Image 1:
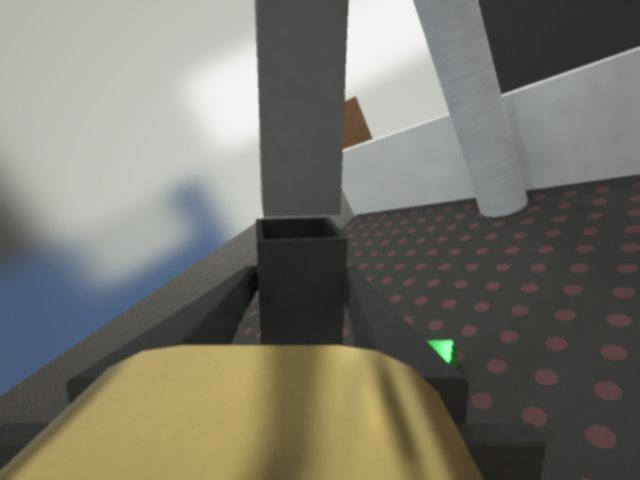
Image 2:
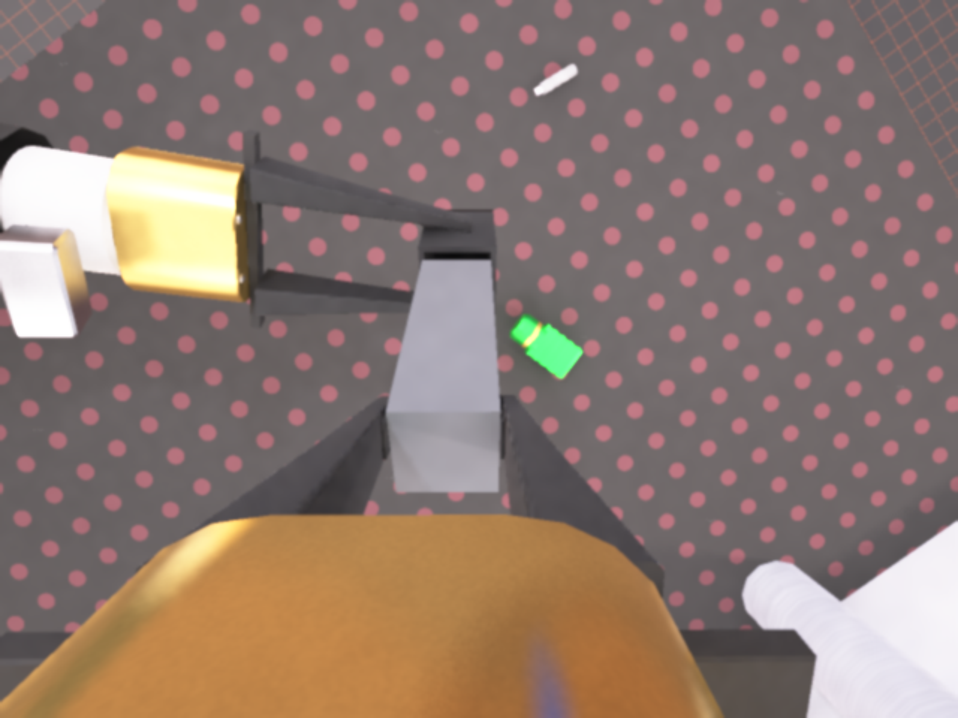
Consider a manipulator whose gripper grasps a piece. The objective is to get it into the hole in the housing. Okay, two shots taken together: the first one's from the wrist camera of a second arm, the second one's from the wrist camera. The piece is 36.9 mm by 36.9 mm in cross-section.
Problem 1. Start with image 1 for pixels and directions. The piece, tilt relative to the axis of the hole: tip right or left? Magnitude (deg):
0 degrees
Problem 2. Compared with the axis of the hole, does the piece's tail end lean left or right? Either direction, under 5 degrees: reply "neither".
neither
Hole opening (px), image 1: [297, 227]
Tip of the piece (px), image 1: [297, 207]
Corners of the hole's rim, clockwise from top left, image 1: [261, 219], [324, 218], [340, 236], [263, 239]
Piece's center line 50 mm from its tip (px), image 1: [297, 104]
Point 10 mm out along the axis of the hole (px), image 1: [297, 209]
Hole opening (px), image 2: [458, 283]
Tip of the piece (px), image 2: [457, 291]
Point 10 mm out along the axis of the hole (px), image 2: [457, 290]
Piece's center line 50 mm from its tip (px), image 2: [454, 336]
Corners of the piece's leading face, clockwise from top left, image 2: [422, 260], [490, 260], [490, 320], [426, 320]
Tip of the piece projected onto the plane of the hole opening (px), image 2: [458, 283]
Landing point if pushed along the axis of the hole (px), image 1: [297, 227]
